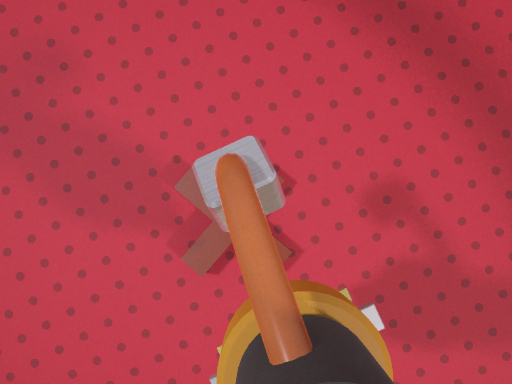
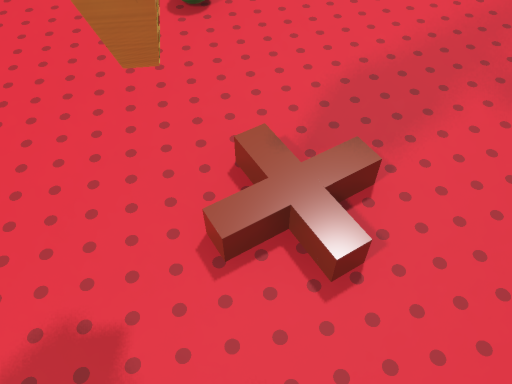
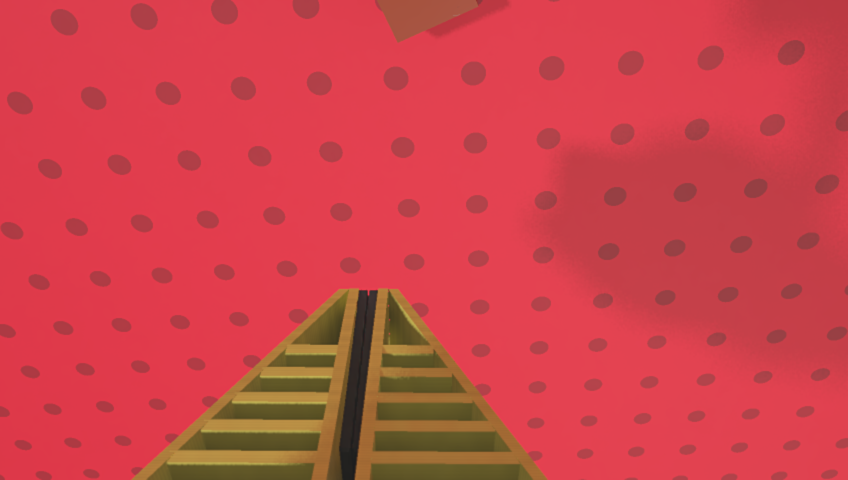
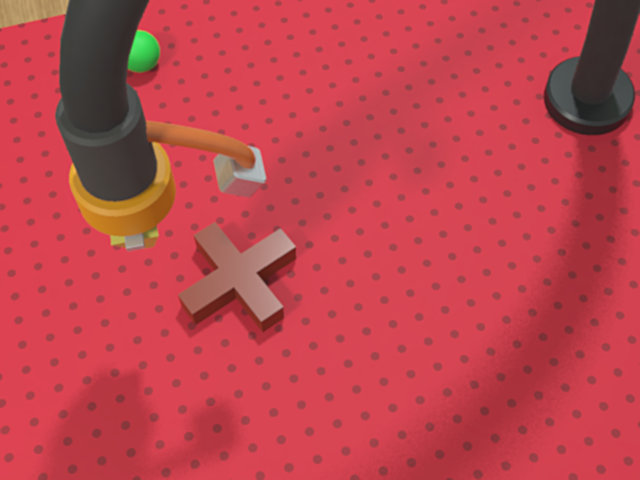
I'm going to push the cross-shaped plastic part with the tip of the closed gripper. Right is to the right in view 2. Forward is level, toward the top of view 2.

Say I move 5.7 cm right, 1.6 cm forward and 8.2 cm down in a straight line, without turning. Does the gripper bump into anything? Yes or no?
No
